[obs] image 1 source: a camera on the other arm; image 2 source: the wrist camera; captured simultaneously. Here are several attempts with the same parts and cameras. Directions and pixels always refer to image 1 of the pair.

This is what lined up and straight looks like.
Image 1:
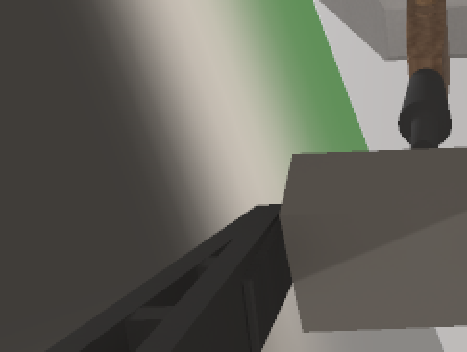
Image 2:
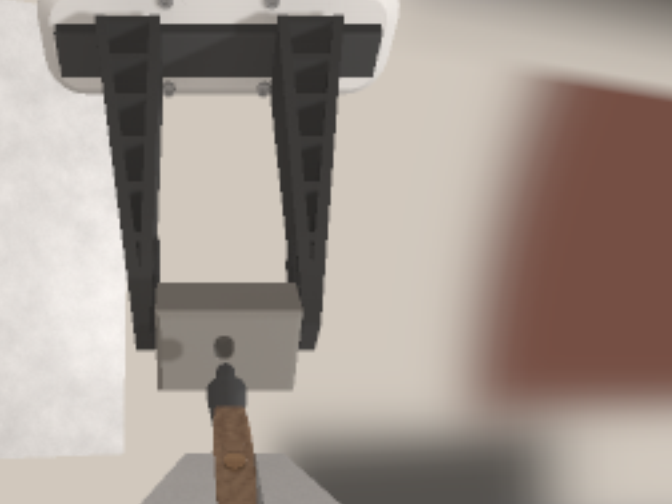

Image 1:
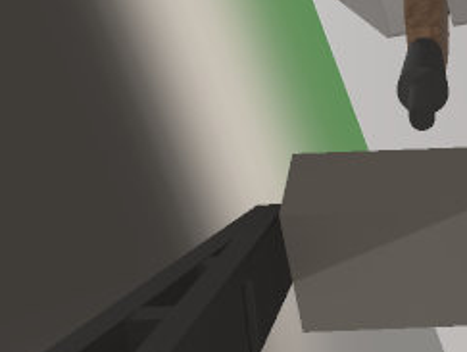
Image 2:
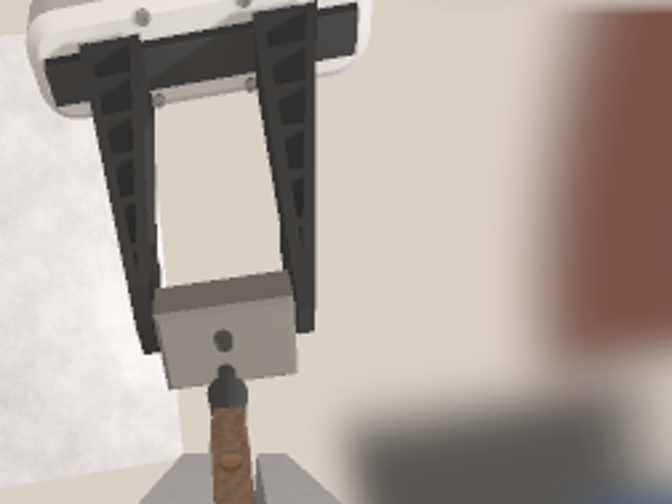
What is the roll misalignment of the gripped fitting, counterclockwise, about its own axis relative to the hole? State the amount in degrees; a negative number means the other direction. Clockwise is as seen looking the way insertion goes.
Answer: -2.2
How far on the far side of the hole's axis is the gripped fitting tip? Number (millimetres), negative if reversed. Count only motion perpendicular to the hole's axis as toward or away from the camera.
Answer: -2.0
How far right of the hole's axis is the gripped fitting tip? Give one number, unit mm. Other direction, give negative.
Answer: -0.7
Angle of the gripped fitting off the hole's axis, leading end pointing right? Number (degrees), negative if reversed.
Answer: -0.2
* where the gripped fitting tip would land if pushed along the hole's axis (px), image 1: [418, 182]
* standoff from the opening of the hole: 18.2 mm

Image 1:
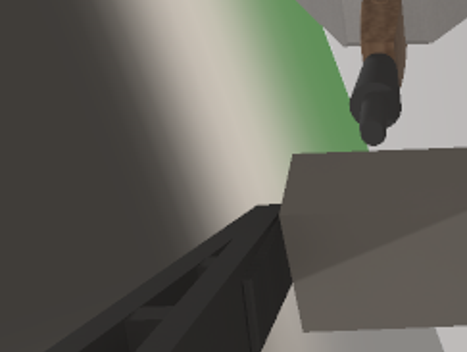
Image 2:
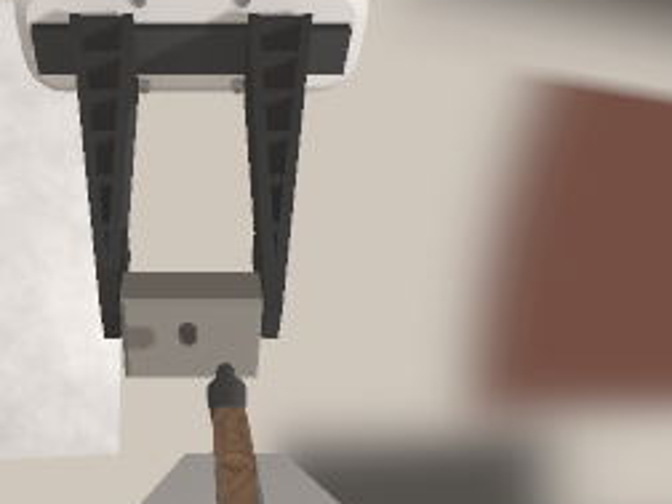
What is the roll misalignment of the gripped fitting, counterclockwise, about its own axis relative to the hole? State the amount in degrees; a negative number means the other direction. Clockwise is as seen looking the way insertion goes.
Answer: 0.0
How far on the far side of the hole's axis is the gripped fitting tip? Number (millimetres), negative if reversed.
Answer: 1.4
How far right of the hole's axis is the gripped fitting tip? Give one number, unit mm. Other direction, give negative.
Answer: -8.7
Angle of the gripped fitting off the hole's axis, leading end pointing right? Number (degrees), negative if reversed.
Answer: -0.1
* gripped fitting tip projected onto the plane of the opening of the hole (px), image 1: [365, 196]
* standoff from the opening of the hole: 17.4 mm
